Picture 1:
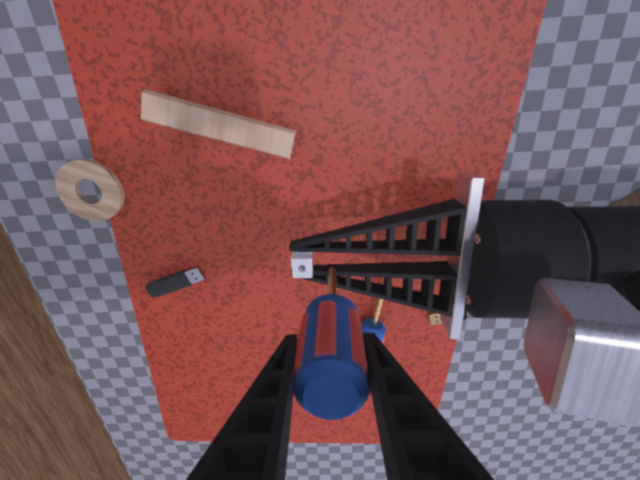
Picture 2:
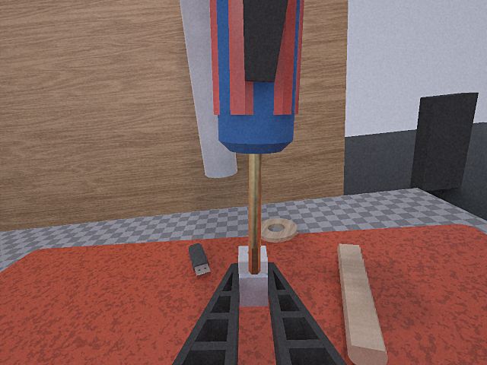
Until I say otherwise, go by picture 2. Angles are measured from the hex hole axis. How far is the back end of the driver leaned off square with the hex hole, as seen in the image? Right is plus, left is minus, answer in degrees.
2°

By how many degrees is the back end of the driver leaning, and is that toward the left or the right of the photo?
2°, toward the right.

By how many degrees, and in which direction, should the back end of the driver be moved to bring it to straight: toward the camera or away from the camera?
2°, toward the camera

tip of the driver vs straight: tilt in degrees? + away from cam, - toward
-2°

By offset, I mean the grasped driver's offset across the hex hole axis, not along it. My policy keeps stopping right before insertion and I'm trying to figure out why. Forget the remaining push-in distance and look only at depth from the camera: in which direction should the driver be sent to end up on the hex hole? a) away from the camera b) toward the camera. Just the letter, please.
a

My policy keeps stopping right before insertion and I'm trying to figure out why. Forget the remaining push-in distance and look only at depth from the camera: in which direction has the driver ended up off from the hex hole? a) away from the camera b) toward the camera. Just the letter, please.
b
